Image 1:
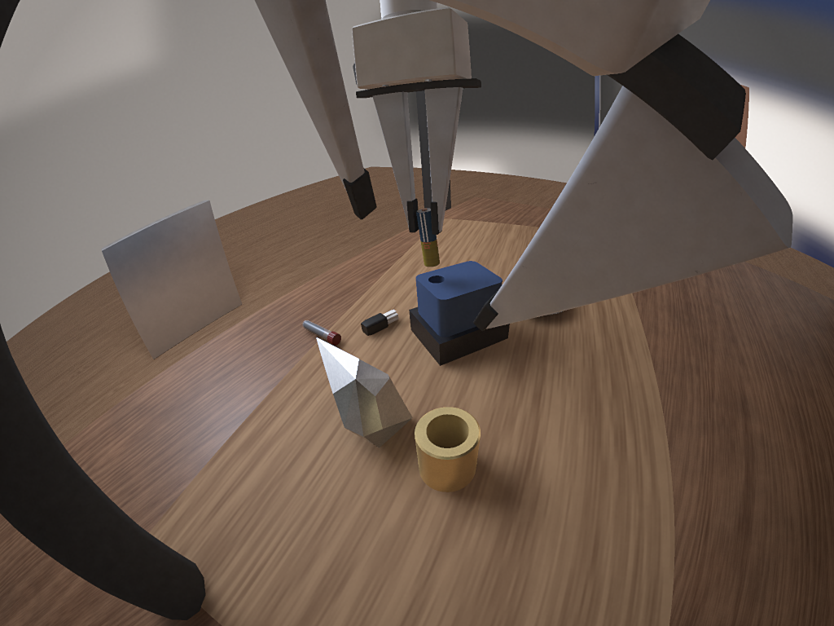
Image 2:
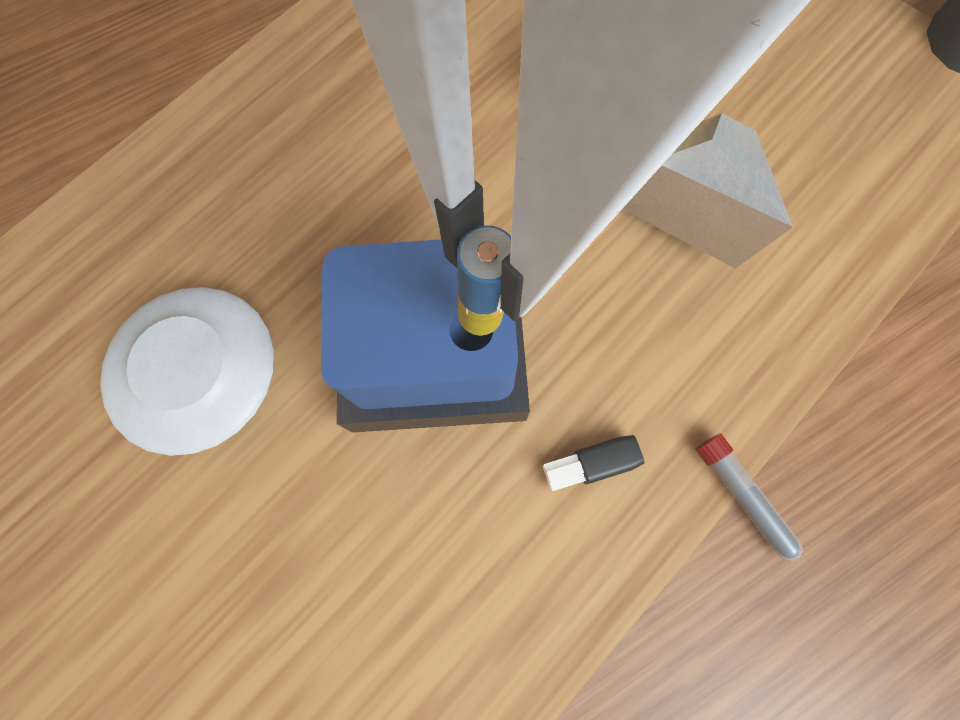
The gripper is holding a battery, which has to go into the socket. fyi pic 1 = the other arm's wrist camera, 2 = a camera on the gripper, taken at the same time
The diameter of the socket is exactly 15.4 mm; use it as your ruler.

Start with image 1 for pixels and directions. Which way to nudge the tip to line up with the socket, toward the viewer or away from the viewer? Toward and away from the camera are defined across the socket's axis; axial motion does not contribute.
Away
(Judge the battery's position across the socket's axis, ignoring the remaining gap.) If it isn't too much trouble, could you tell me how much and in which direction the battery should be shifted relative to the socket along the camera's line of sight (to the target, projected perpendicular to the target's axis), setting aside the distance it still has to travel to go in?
1 mm away from the camera
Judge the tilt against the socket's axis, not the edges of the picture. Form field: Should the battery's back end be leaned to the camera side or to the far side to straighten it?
The back end should be leaned 2° to the camera side.
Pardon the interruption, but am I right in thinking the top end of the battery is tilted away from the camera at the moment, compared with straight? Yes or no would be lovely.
Yes
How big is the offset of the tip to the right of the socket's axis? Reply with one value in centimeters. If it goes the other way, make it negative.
-0.3
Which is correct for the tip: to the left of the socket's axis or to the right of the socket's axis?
Left
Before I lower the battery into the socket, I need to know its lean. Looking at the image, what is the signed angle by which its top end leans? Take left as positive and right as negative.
4°
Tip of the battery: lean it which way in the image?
Left
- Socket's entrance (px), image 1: (436, 279)
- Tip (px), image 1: (432, 264)
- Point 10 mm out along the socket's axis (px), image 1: (436, 269)
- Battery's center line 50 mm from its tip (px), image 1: (424, 210)
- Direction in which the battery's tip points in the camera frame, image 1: [0.15, 0.85, 0.51]
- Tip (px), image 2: (480, 314)
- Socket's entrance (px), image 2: (471, 330)
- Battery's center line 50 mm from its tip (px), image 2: (487, 253)
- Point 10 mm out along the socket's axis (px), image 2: (470, 320)
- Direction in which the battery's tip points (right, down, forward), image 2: [-0.03, 0.20, 0.98]
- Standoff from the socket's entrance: 1.7 cm
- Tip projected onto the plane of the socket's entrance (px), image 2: (481, 330)
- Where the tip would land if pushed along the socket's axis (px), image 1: (432, 280)
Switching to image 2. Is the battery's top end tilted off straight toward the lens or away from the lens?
Toward the lens, 4 degrees.
